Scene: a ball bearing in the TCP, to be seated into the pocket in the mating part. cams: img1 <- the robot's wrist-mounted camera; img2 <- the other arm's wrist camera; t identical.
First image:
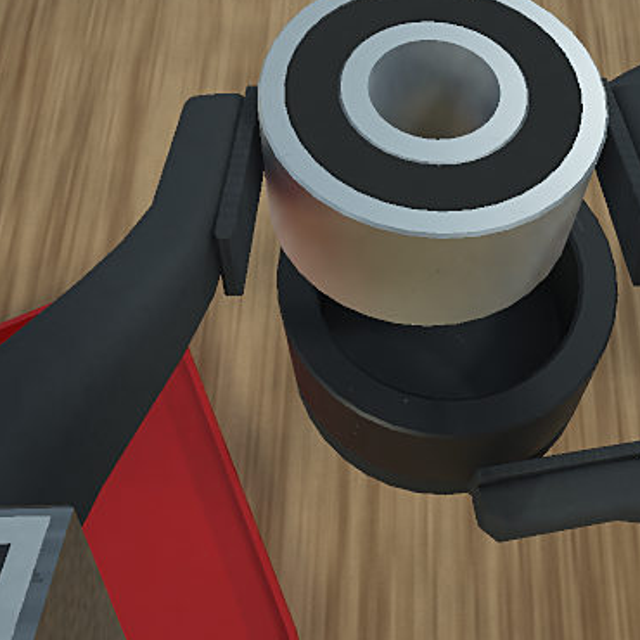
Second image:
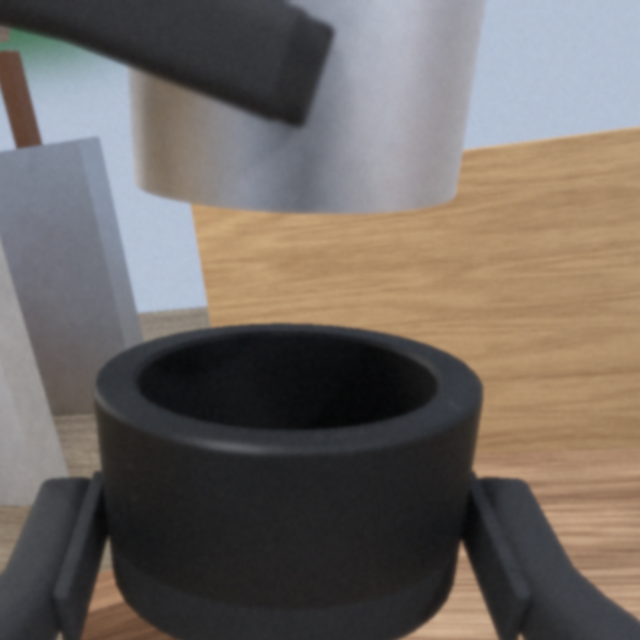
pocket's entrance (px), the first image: (447, 268)
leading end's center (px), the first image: (420, 187)
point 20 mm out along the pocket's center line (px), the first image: (456, 180)
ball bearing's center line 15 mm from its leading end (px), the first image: (432, 96)
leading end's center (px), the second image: (294, 183)
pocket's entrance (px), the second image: (286, 371)
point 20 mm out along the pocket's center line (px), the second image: (290, 176)
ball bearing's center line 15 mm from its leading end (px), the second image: (303, 9)
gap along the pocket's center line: 19.0 mm
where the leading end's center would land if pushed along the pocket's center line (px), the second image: (289, 361)
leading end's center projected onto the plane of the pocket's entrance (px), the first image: (416, 270)

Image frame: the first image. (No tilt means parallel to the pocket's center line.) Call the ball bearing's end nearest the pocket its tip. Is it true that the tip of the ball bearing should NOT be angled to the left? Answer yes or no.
yes

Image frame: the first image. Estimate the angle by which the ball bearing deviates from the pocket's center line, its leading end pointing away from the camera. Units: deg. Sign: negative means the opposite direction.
-2

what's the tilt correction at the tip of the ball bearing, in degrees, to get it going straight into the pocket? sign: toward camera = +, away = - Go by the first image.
-2°

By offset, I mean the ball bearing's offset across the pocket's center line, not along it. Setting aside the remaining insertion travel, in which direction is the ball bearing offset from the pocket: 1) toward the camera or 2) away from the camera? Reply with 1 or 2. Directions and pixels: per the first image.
1
